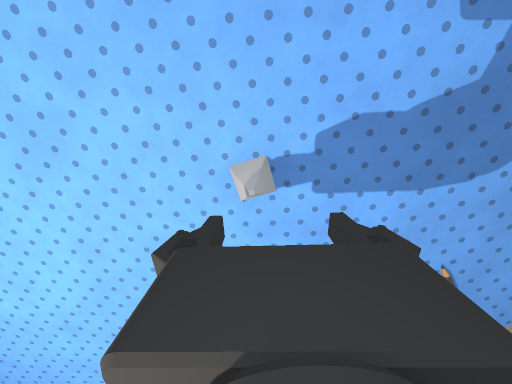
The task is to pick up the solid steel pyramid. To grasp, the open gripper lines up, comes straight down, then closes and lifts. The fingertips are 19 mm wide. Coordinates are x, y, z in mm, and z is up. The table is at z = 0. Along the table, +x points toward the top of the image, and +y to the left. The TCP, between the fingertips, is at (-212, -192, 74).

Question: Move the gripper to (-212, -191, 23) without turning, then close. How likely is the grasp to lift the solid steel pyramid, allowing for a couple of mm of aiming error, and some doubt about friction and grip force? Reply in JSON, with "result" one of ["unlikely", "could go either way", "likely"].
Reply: {"result": "unlikely"}

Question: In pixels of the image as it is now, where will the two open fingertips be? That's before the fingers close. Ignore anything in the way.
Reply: (232, 201) and (310, 199)

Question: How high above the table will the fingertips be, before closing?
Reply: 23 mm

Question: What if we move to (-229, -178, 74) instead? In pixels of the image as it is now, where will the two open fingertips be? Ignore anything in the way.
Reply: (207, 244) and (307, 242)

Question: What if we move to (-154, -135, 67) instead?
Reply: (140, 150) and (254, 145)
